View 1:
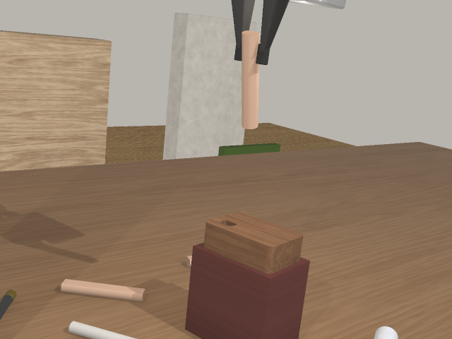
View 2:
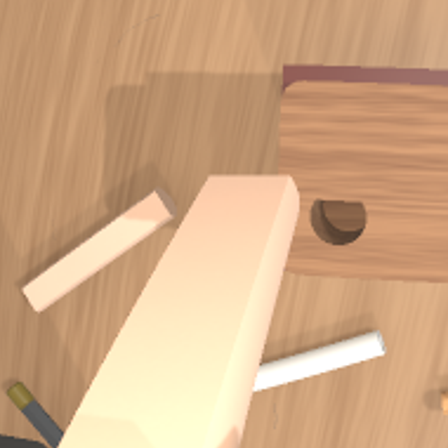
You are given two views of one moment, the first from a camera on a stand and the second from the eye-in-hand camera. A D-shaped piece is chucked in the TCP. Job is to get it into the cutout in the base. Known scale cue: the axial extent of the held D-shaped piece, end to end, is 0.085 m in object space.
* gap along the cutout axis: 89.8 mm
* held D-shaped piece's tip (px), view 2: (251, 201)
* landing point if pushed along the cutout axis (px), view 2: (338, 156)
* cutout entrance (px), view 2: (338, 217)

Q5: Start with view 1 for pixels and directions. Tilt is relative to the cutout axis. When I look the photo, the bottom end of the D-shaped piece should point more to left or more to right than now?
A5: left

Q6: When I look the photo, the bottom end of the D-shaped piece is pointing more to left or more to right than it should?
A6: right
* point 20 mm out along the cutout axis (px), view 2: (326, 230)
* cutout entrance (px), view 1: (228, 223)
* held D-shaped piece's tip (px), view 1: (250, 125)
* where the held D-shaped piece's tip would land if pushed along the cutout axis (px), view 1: (239, 219)
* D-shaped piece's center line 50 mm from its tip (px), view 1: (250, 73)

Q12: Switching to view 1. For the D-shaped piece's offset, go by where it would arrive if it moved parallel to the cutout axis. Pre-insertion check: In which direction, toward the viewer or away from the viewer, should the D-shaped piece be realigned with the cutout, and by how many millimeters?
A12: Toward the viewer, 13.3 mm

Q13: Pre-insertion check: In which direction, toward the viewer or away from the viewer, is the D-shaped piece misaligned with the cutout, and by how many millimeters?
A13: Away from the viewer, 13.3 mm
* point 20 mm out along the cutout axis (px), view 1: (230, 202)

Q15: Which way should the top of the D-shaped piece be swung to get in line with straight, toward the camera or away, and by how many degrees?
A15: Away from the camera, 16°

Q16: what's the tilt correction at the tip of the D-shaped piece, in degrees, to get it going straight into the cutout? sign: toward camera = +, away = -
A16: +16°
